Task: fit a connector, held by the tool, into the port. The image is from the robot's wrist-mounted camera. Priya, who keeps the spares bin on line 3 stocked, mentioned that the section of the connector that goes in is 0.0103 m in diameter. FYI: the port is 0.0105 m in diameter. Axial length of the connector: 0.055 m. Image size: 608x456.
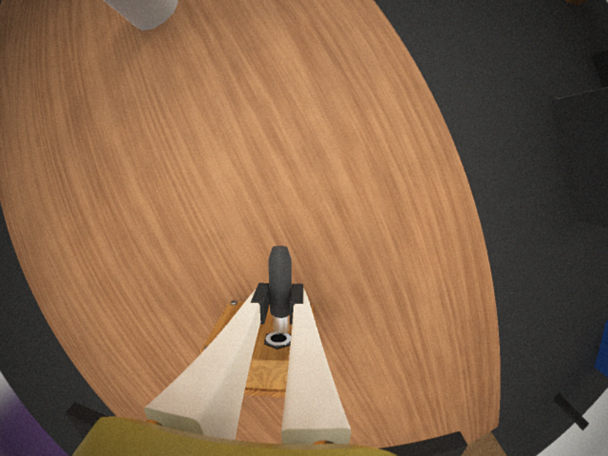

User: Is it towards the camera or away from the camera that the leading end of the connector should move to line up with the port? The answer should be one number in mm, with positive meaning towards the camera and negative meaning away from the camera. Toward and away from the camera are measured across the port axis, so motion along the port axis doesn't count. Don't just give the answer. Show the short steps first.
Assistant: Tip at (281, 330), port at (278, 338)
Gap along the axis ≈ 2.7 mm
Pushed straight in, it lands at (281, 334)
Its miss has a component of 3.6 px away from the camera
Scale that way ≈ 0.84 px/mm
Offset = 3.6 / 0.84 = 4.3 mm
So: 4.3
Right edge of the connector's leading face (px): (287, 330)
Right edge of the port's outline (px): (286, 337)
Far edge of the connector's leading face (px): (281, 328)
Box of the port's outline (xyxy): [270, 333, 286, 342]
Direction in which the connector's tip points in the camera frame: [-0.01, 0.98, 0.20]
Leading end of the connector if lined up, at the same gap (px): (278, 334)
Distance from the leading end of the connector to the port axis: 4.8 mm
